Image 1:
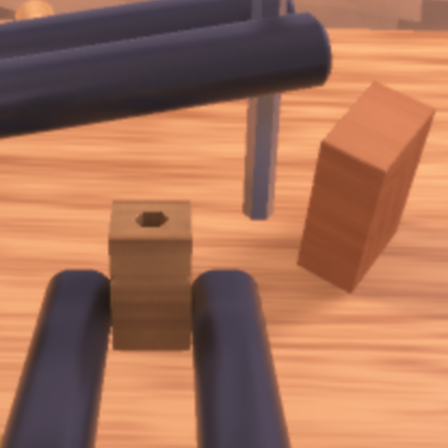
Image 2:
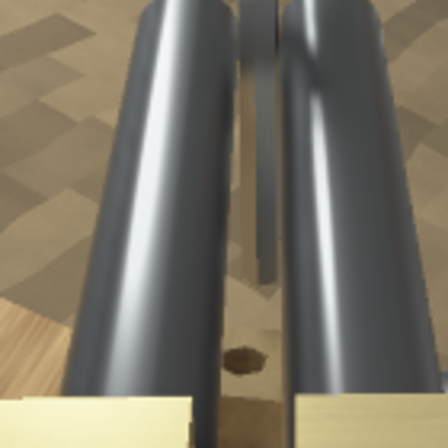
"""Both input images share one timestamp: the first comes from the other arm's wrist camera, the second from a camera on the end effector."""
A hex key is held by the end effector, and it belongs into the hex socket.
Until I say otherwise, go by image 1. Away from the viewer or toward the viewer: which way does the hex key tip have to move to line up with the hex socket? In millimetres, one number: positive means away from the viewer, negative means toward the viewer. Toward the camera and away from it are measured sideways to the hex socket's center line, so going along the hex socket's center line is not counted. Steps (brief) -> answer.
Image 1: tip at (257, 214), hex socket at (150, 219)
Image 2: tip at (261, 278), hex socket at (242, 360)
Let g be the gap along the axis, d the offset away from image 1's camera, and s the offset to the right in image 1
s ≈ 17.8 mm
In image 1 it looks 0.5 mm out along the axis: 0.87 g + 0.5 d - 0.03 s = 0.5
In image 2 it looks 2.4 mm across the axis (right is positive): -0.97 d + 0.24 s = 2.4
Solving: g = 0.1 mm, d = 1.9 mm
=> -1.9
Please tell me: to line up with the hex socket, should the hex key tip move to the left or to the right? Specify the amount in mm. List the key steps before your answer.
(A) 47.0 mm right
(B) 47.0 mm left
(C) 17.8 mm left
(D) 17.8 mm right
Tip at (257, 214), hex socket at (150, 219)
Gap along the axis ≈ 0.1 mm
Pushed straight in, it lands at (257, 215)
Its miss has a component of 106.8 px to the right
Scale that way ≈ 6.01 px/mm
Offset = 106.8 / 6.01 = 17.8 mm
=> C
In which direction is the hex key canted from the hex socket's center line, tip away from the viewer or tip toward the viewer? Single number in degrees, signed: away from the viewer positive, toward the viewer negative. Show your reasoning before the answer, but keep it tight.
If it were straight, the hex key would be seen about 60° from end-on
It's seen about 60° from end-on
Its rear end leans 60 - 60 = 0°
=> 0
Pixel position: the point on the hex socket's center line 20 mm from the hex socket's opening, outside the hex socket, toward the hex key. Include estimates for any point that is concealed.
(149, 107)
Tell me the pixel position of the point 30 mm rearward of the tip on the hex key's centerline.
(267, 41)
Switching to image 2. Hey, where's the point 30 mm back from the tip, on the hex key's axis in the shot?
(258, 53)
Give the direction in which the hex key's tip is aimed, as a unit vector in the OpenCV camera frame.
[0.01, 0.96, 0.27]
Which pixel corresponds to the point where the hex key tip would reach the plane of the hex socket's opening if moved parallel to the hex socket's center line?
(261, 279)
